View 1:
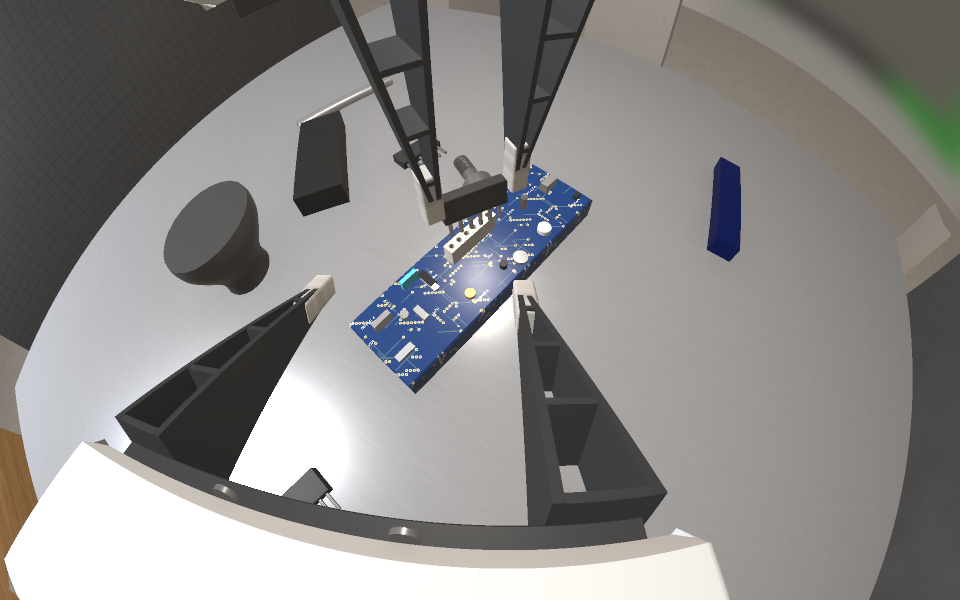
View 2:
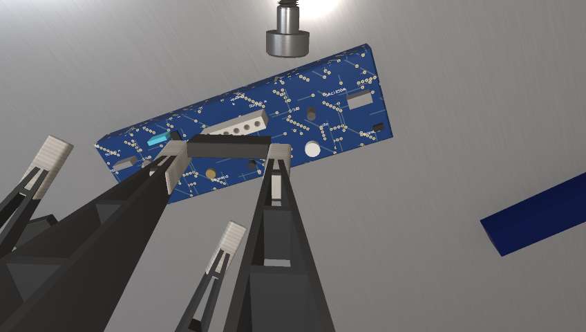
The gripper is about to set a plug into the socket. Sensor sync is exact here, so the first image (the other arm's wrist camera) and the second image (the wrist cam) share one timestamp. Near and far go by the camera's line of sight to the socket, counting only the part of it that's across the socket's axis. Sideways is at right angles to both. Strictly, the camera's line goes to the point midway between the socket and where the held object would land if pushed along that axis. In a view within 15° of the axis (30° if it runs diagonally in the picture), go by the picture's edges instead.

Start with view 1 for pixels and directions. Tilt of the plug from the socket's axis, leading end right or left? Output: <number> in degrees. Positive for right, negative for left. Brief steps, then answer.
Leading end at (476, 225)
20 mm back along its center line: (472, 193)
If it were straight, that would be at (474, 197)
The difference has a component of 1.8 px left
At about 2.3 px/mm, that's 1.8 / 2.3 = 0.8 mm
Its tail end leans asin(0.8 / 20) = 2° that way, so its leading end points right
Answer: 2

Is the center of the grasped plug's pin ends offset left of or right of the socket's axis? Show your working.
Leading end at (476, 225), socket at (470, 229)
Gap along the axis ≈ 2.3 mm
Pushed straight in, it lands at (476, 228)
Its miss has a component of 6.1 px right
Scale that way ≈ 2.07 px/mm
Offset = 6.1 / 2.07 = 2.9 mm
Answer: Right

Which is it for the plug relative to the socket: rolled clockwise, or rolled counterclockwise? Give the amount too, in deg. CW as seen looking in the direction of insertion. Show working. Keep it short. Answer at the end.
Across its leading end, its midline runs from (450, 235) to (500, 215)
Matched to the socket, that would run from (456, 241) to (494, 211)
So it's rolled about 21° clockwise
Answer: Clockwise, 21°

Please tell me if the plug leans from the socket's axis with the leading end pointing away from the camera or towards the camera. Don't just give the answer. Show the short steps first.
If it were straight, the plug would be seen about 38° from end-on
It's seen about 46° from end-on
Its tail end leans 46 - 38 = 8° away from the camera, so its leading end points towards the camera
Answer: Towards

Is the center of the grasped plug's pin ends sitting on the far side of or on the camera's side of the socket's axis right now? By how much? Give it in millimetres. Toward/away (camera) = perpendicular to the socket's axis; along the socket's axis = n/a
Far side, 0.5 mm

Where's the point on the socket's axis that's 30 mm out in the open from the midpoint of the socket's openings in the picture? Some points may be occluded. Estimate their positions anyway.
(467, 186)

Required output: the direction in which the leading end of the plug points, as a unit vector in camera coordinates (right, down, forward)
[0.07, 0.56, 0.82]

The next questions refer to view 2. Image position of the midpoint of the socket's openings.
(231, 132)

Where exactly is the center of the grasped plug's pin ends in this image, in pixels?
(237, 136)

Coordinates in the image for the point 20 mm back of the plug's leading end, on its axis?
(229, 148)

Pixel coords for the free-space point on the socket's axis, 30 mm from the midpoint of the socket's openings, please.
(216, 162)

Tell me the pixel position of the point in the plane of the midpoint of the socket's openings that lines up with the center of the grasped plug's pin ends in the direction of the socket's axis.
(238, 134)
